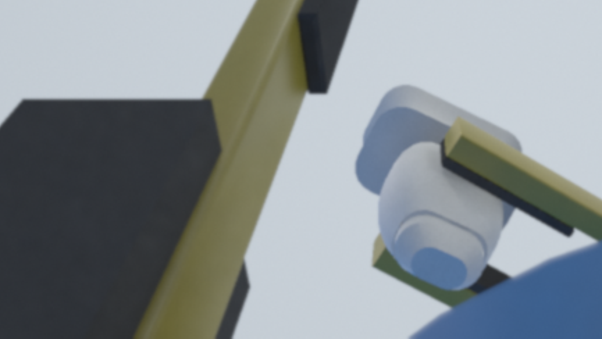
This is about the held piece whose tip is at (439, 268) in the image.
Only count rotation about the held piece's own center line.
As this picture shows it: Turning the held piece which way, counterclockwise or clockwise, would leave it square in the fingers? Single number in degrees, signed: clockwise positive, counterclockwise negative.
5

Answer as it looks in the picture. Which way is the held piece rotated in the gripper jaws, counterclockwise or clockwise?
counterclockwise

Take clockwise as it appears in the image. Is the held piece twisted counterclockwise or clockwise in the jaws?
counterclockwise
